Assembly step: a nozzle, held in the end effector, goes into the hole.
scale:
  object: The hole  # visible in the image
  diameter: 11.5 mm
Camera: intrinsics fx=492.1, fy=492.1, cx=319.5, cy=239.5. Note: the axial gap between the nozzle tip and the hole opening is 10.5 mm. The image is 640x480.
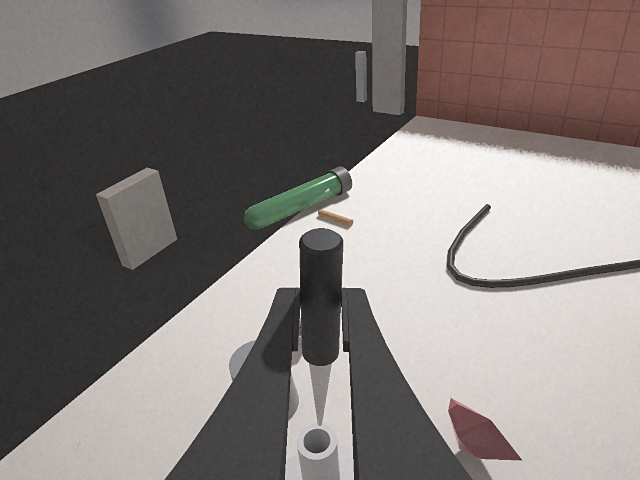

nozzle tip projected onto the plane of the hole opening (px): (321, 439)
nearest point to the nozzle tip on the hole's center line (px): (315, 425)
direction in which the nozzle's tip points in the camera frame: [0.00, 0.81, 0.59]
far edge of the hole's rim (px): (315, 428)
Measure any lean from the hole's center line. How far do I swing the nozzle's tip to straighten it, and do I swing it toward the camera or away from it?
2°, toward the camera
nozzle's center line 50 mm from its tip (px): (320, 339)
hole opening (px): (316, 440)
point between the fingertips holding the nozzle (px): (320, 291)
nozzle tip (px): (319, 423)
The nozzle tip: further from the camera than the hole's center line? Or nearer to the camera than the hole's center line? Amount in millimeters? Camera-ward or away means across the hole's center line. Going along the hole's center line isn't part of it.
further, 0.4 mm
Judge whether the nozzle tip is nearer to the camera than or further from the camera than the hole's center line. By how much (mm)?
further, 0.4 mm
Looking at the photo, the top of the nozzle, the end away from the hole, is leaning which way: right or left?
right
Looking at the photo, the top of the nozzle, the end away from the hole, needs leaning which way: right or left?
left
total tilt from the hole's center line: 5°
